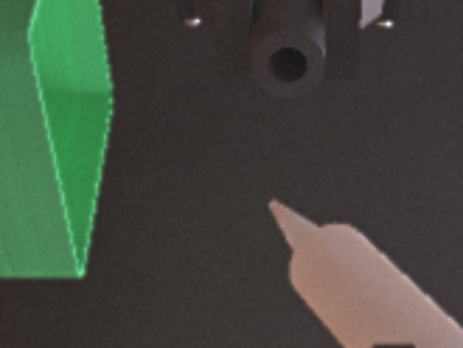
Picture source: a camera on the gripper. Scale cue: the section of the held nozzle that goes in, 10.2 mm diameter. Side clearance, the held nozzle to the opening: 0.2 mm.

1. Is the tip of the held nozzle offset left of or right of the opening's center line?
Left

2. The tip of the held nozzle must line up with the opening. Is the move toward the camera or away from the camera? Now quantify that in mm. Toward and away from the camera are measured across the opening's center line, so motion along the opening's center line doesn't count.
0.0 mm

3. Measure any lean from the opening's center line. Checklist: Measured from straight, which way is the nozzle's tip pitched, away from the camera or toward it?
The tip is pitched 16° away from the camera.

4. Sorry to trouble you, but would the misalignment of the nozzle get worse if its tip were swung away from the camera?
Yes

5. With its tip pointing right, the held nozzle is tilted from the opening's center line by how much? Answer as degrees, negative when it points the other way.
-22

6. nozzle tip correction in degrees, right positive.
22
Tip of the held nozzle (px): [273, 204]
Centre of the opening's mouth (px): [288, 65]
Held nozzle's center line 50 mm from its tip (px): [371, 308]
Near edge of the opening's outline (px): [288, 47]
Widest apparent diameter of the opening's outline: 39 px
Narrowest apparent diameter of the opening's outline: 35 px
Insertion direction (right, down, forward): [-0.02, -0.79, 0.62]
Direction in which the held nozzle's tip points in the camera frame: [-0.41, -0.54, 0.74]
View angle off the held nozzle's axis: 32°
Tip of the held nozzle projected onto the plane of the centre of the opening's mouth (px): [275, 65]
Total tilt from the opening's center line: 28°
